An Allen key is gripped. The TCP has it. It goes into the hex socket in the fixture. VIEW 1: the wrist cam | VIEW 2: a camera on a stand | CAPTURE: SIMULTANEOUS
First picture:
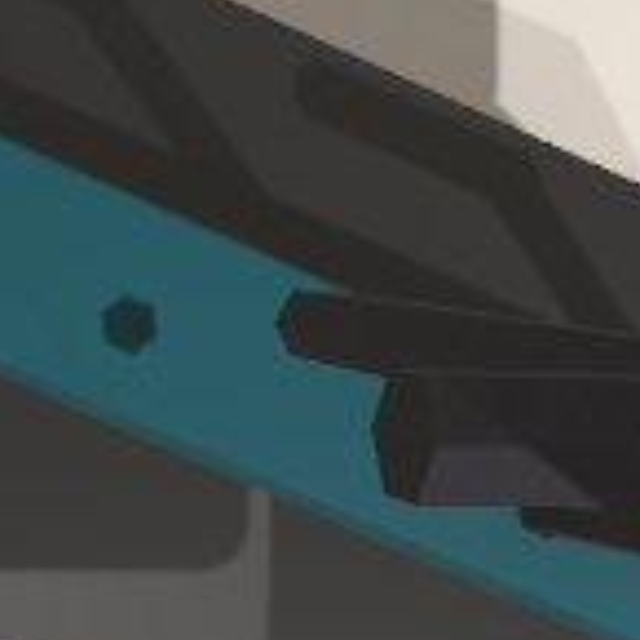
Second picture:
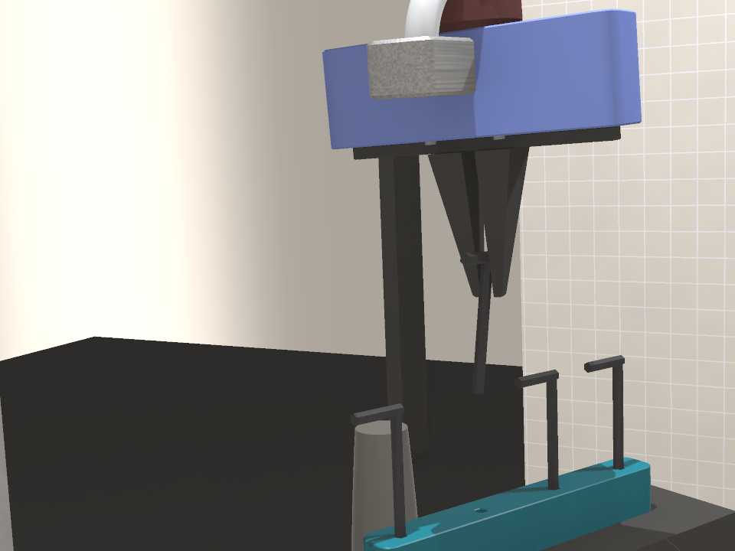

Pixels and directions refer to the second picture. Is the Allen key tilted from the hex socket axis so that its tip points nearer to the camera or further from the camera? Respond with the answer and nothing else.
Nearer
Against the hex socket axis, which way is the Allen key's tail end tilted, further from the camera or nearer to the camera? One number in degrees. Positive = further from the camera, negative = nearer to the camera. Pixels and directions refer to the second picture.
2
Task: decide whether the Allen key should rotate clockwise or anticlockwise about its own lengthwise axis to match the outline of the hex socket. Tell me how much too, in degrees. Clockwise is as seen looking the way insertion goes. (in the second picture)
Clockwise, 22°
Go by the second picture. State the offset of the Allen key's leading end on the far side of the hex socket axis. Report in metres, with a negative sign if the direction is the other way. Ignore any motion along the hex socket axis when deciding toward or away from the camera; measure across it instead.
0.000
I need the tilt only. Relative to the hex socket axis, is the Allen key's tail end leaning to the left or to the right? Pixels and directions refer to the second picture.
Right
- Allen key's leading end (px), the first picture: (308, 322)
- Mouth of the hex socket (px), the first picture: (129, 323)
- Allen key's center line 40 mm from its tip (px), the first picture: (616, 380)
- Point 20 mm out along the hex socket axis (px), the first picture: (179, 323)
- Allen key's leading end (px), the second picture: (477, 393)
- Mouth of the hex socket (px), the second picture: (481, 510)
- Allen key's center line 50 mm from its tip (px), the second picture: (485, 286)
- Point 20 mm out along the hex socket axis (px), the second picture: (480, 469)
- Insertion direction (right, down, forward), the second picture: [0.04, 0.99, 0.13]
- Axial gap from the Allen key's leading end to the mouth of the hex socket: 0.056 m
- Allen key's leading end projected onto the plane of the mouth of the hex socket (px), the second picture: (480, 510)
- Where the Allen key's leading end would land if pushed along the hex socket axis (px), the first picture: (129, 323)
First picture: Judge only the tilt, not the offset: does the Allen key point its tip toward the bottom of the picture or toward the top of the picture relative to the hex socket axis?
Up
